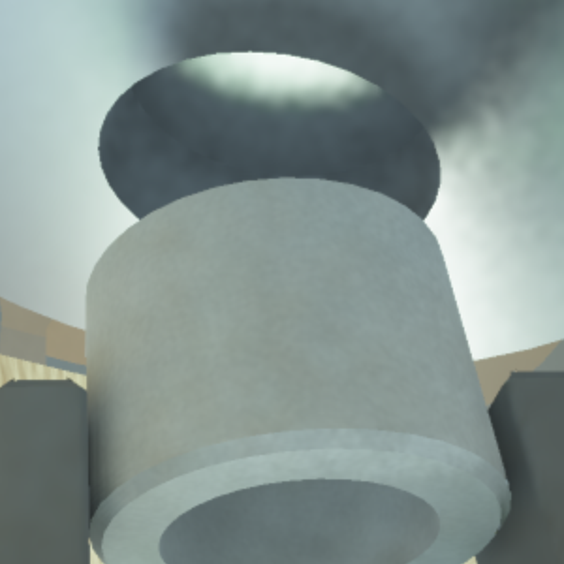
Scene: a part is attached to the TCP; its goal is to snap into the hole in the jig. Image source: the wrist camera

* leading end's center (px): x=262, y=297
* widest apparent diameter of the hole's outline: 343 px
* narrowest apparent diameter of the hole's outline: 213 px
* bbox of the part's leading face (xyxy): [86, 178, 443, 389]
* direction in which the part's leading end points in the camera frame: [-0.02, -0.79, 0.62]
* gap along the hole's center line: 0.0152 m
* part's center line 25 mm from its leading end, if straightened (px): x=229, y=510
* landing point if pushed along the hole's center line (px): x=278, y=190
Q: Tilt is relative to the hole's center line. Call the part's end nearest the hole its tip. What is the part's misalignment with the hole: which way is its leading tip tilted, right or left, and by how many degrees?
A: Left, 13 degrees
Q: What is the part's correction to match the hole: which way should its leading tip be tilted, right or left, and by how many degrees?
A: Right, 13 degrees
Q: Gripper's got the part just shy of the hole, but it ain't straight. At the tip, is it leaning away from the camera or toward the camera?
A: Away
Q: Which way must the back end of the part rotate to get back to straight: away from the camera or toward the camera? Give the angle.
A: Away from the camera, 5°
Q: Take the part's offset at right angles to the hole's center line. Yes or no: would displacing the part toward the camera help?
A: Yes
